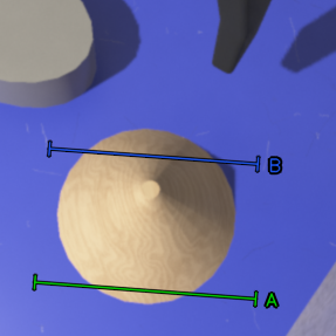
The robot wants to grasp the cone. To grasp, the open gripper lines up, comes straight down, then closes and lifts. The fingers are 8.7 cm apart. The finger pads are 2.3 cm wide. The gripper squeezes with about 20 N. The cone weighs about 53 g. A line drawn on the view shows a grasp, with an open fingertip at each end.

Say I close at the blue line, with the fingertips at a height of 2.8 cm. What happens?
It slips out of the fingers as they lift.
